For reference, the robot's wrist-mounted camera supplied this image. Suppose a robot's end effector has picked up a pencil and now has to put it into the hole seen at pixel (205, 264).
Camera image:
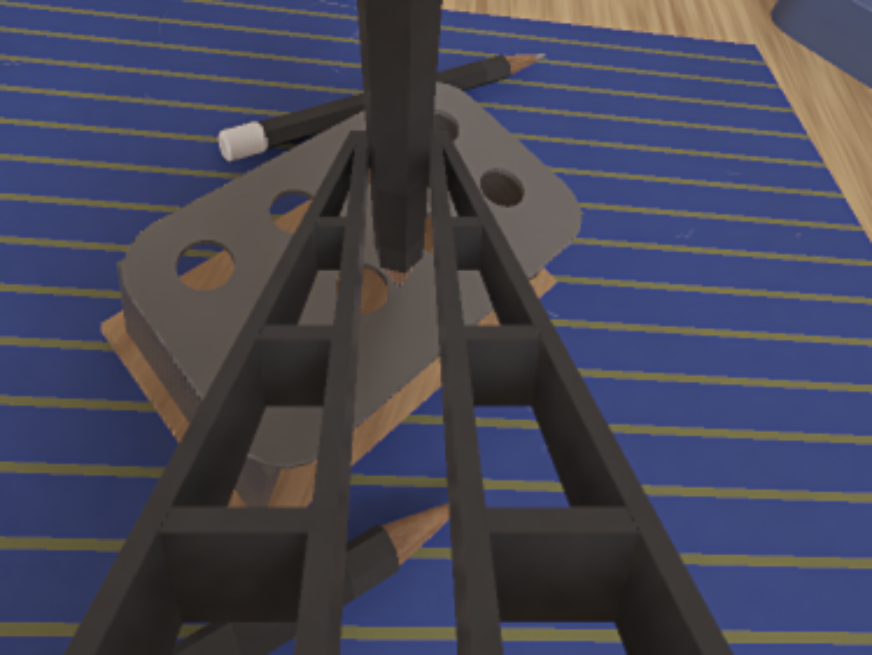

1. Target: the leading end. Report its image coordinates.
[398, 285]
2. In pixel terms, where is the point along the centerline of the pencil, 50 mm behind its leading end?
[398, 176]
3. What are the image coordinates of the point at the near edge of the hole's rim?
[196, 289]
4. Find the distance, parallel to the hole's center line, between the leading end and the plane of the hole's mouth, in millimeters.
1.5 mm
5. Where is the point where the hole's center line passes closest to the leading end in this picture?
[205, 260]
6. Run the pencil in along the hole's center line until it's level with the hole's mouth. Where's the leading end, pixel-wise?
[397, 289]
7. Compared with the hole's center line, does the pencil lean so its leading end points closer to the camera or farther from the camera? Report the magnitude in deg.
Farther, 11 deg
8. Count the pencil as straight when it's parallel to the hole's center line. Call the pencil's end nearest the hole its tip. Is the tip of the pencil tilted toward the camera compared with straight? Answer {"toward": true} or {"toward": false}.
{"toward": false}
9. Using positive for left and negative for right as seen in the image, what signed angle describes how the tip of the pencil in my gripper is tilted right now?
-11°
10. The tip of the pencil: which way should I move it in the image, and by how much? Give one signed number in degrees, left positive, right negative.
11°
